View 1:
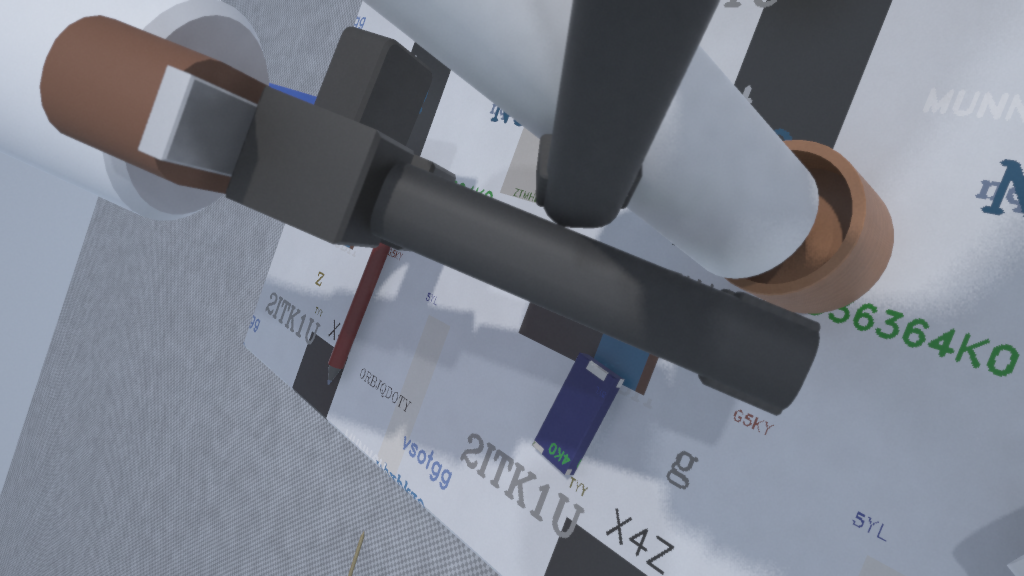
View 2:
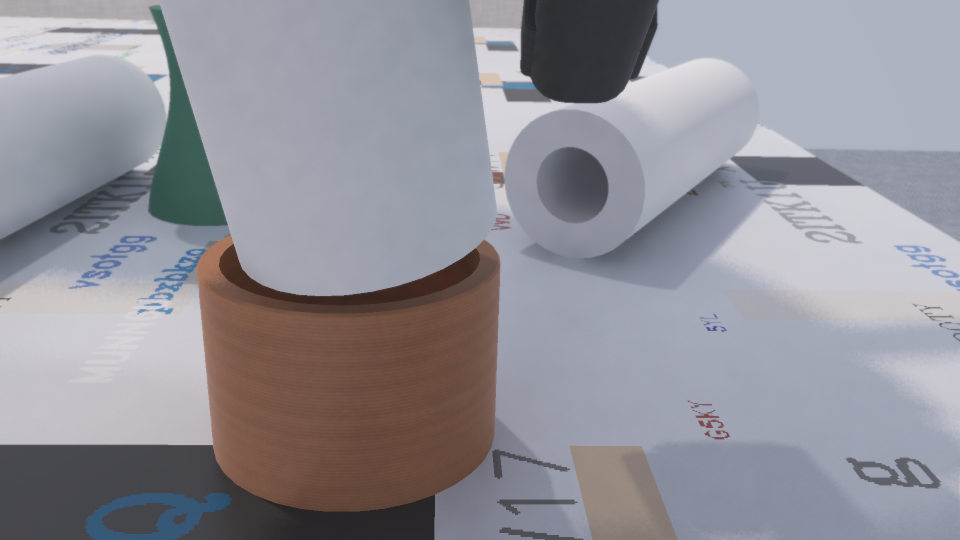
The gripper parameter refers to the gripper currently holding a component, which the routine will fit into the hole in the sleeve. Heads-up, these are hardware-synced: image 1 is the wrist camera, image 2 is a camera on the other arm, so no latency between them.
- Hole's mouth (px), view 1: (777, 216)
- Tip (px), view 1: (750, 216)
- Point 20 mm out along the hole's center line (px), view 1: (750, 196)
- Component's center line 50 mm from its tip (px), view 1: (654, 126)
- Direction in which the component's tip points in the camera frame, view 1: [0.70, 0.39, 0.60]
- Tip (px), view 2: (368, 225)
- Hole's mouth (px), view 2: (352, 255)
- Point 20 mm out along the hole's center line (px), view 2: (348, 131)
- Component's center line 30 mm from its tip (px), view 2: (326, 31)
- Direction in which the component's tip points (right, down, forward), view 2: [0.13, 0.85, 0.50]
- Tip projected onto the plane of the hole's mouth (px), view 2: (369, 265)
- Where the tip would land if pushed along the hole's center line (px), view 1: (758, 222)
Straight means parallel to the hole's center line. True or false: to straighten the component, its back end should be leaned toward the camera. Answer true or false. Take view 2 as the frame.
false
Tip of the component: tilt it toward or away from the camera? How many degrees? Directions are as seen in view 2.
Toward, 8.6°
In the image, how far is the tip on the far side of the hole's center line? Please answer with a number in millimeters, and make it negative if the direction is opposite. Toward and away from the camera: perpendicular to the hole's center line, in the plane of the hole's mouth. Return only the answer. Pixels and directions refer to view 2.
-5
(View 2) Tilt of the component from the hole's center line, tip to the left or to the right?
Right
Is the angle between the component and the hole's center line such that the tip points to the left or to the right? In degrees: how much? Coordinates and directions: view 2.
Right, 10.0 deg
